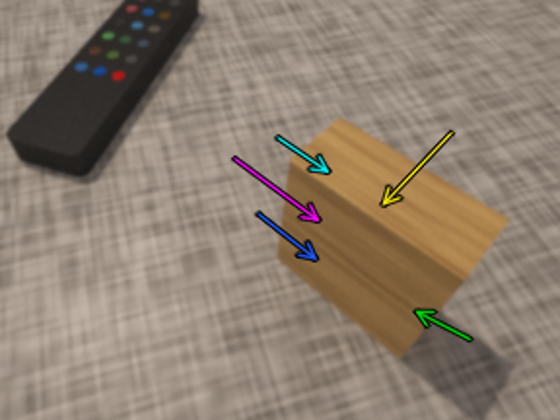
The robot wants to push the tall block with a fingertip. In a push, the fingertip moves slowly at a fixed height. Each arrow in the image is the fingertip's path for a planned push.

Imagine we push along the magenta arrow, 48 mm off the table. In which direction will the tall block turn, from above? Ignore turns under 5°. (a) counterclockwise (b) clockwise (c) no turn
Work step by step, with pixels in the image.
The push goes from (234, 158) to (317, 220).
In the image, it goes mostly right.
The center of mass is at (371, 242). Projected to the push's height, it's at (379, 224).
The push's line passes below the center of mass.
Pushing right, below the center of mass, turns it counterclockwise.
Answer: a
